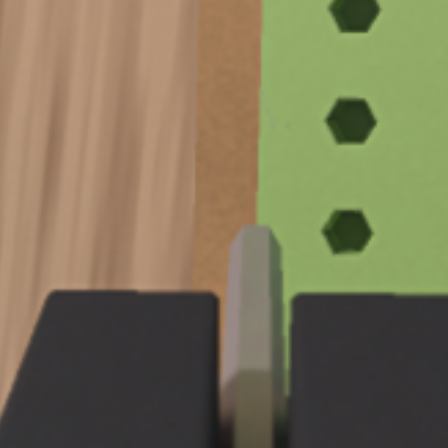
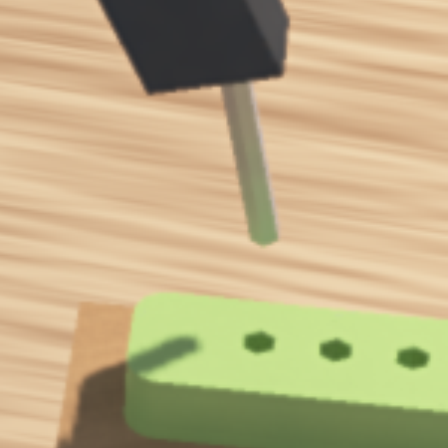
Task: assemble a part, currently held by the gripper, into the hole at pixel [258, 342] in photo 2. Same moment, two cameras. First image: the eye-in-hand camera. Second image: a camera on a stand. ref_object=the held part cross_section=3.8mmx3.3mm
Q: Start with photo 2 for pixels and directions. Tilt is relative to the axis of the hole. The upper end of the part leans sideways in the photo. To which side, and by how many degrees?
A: Left, 9°
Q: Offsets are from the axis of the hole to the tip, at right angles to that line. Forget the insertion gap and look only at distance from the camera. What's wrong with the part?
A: Too far from the camera.
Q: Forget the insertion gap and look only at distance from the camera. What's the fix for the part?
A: Move it toward the camera.
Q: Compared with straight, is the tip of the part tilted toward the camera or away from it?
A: The tip is tilted 12° away from the camera.
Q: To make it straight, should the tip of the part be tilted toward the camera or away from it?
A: The tip should be tilted 12° toward the camera.
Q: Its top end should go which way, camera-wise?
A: Away from the camera.
